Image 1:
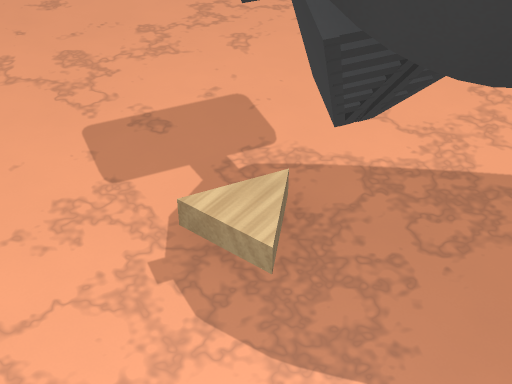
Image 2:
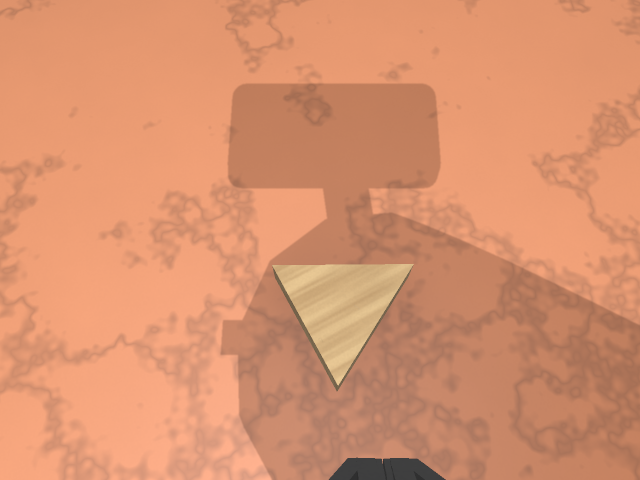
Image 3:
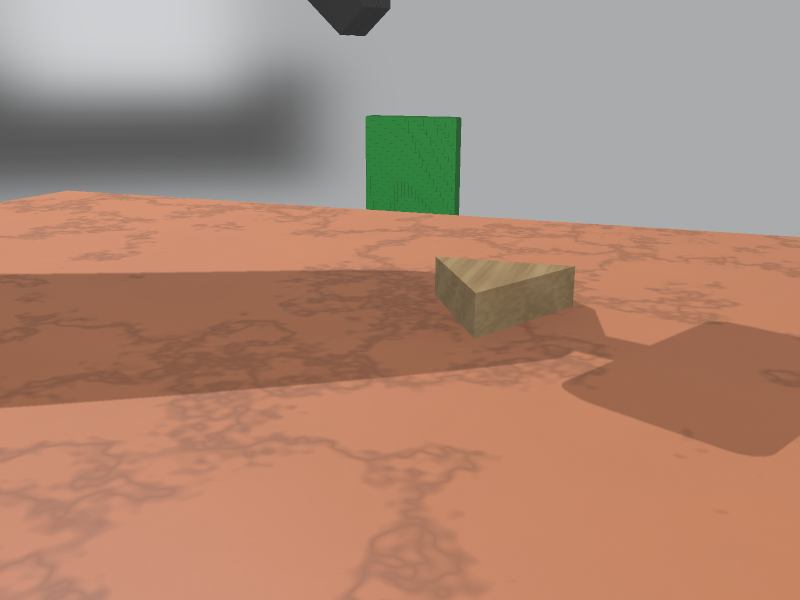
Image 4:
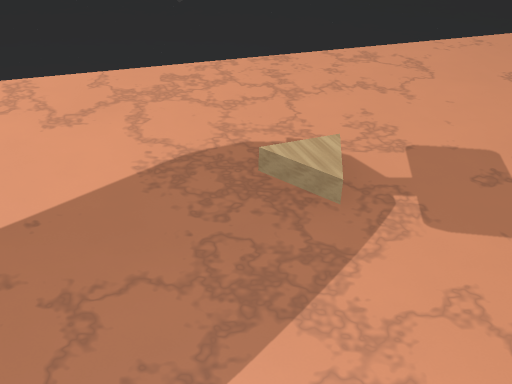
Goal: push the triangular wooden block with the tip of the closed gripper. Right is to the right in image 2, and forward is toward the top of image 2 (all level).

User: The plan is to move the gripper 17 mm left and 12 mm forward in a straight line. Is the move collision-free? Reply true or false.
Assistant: true
